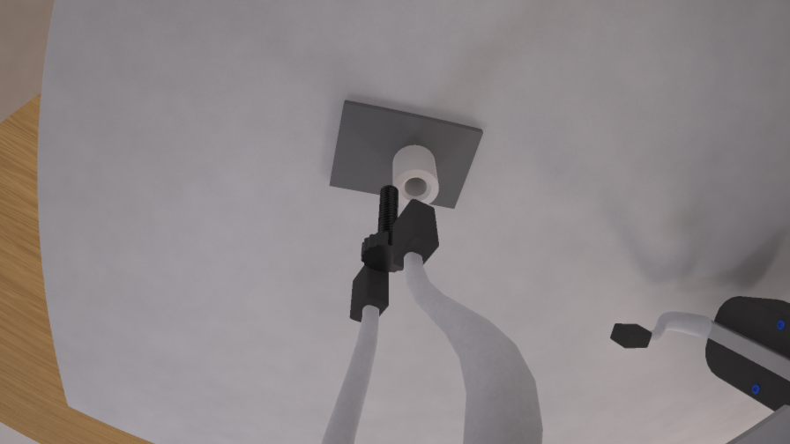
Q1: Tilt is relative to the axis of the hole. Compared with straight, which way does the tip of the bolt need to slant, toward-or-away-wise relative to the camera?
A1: Away from the camera
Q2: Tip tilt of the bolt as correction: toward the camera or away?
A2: As correction, the tip should be tilted 12° away from the camera.
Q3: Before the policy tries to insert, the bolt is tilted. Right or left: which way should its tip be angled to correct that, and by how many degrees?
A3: Left, 2 degrees
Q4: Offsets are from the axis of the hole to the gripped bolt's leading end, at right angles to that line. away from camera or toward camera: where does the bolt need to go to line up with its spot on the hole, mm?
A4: away from camera, 1.7 mm
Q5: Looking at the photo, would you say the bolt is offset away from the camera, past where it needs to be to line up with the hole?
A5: No
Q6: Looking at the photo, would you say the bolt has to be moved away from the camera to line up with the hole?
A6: Yes
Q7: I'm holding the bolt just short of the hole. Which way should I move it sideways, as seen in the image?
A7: Right.
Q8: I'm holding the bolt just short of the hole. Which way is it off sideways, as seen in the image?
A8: Left.
